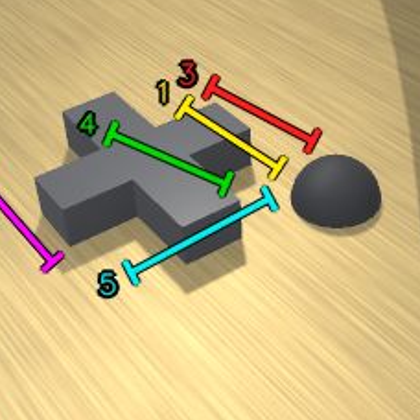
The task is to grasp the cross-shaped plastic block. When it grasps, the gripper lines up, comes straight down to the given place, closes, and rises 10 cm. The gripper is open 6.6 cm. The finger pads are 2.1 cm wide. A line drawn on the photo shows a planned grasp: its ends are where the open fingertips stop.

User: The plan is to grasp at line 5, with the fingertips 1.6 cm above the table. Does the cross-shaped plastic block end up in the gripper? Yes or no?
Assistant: Yes
